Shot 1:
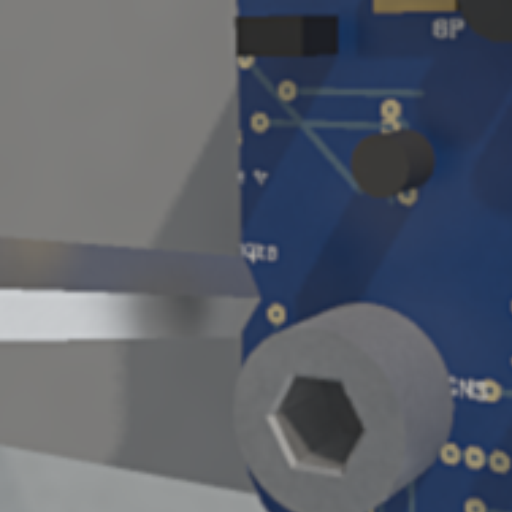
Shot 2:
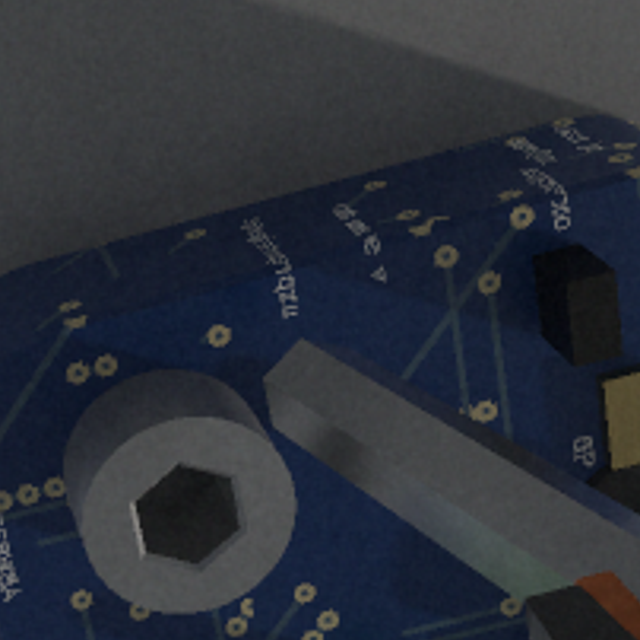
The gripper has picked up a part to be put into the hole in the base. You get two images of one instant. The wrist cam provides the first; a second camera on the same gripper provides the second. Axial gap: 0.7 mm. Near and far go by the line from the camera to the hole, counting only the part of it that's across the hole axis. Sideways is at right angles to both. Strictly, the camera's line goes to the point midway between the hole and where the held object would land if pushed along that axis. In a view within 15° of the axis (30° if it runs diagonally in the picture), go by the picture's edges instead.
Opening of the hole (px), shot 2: (188, 517)
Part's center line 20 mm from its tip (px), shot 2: (449, 475)
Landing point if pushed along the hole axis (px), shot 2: (305, 381)
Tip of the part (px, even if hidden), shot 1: (224, 294)
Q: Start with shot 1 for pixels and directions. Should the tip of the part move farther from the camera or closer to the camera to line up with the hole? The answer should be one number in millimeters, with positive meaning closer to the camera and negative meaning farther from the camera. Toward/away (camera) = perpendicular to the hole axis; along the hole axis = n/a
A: 2.7
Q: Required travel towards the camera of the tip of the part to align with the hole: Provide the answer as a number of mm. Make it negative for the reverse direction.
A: 2.7
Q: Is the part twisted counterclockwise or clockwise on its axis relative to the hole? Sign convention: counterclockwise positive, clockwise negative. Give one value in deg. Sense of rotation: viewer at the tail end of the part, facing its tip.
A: 1
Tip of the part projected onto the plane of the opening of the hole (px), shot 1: (228, 293)
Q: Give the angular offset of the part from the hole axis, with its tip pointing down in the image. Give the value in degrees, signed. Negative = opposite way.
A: 10
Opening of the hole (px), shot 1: (315, 423)
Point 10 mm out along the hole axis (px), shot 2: (217, 575)
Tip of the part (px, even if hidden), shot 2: (307, 385)
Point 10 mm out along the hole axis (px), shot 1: (254, 459)
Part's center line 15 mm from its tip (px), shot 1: (121, 291)
